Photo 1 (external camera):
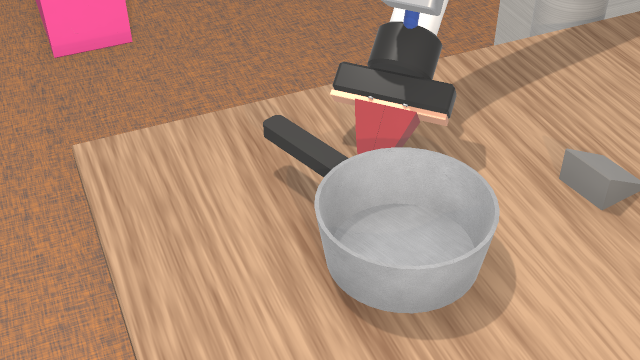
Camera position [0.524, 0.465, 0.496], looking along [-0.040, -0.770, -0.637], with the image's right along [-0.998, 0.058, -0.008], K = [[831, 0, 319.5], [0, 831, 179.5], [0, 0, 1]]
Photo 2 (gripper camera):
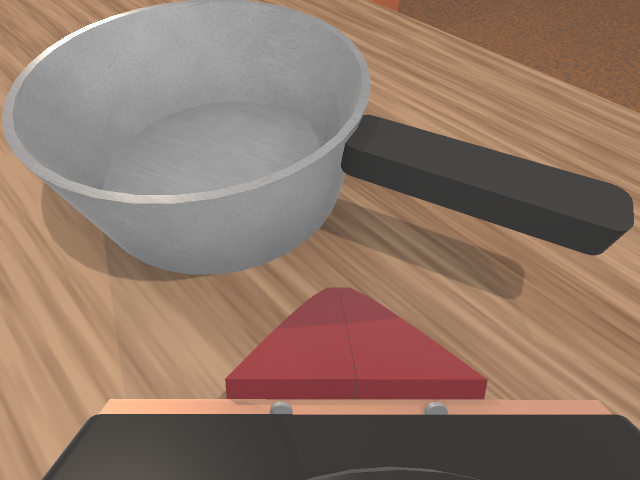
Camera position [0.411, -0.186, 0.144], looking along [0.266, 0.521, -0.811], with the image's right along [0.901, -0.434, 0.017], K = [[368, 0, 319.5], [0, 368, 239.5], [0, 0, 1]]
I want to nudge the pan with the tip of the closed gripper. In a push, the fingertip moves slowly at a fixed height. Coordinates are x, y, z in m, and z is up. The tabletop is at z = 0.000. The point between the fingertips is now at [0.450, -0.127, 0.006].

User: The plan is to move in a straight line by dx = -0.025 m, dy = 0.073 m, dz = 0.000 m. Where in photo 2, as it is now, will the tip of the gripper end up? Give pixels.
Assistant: [226, 200]

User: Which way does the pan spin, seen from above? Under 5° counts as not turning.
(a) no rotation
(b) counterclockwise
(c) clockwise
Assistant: c
